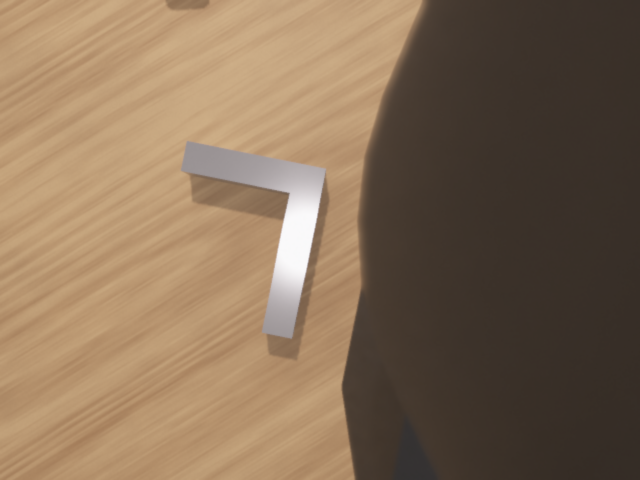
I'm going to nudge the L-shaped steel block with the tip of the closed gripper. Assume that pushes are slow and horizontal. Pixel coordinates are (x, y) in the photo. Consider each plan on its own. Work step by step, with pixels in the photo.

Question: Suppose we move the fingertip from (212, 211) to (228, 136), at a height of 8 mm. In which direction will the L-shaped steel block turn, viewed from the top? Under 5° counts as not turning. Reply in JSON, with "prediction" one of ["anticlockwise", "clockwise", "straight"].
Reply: Center of mass: (273, 218)
Looking along the push, its line passes 30 mm left of the center of mass.
Pushing on the left turns it clockwise.
Answer: {"prediction": "clockwise"}

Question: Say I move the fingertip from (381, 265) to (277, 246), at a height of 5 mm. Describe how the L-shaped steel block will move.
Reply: Center of mass: (273, 218)
Looking along the push, its line passes 13 mm left of the center of mass.
Pushing on the left turns it clockwise.
Answer: It slides, and turns clockwise by about 10° (seen from above).

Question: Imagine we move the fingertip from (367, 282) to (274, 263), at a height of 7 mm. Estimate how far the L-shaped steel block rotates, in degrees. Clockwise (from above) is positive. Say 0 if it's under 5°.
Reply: Center of mass: (273, 218)
Looking along the push, its line passes 22 mm left of the center of mass.
Pushing on the left turns it clockwise.
Answer: 15

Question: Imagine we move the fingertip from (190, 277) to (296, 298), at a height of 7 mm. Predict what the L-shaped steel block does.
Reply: Center of mass: (273, 218)
Looking along the push, its line passes 37 mm right of the center of mass.
Pushing on the right turns it counterclockwise.
Answer: It slides, and turns counterclockwise by about 15° (seen from above).

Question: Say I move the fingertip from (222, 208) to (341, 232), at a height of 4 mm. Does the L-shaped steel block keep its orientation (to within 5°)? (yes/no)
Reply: Center of mass: (273, 218)
The line of the push goes through the center of mass.
That leaves almost no lever to turn it.
Answer: yes

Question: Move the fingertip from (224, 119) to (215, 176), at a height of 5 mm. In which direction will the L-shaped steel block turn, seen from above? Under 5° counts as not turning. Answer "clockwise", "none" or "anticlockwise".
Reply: Center of mass: (273, 218)
Looking along the push, its line passes 33 mm right of the center of mass.
Pushing on the right turns it counterclockwise.
Answer: anticlockwise

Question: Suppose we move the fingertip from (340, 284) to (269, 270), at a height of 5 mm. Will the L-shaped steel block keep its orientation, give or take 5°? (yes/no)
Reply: Center of mass: (273, 218)
Looking along the push, its line passes 26 mm left of the center of mass.
Pushing on the left turns it clockwise.
Answer: no

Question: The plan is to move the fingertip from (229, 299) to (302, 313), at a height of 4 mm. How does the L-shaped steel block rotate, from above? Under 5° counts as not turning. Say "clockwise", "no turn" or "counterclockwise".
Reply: Center of mass: (273, 218)
Looking along the push, its line passes 44 mm right of the center of mass.
Pushing on the right turns it counterclockwise.
Answer: counterclockwise
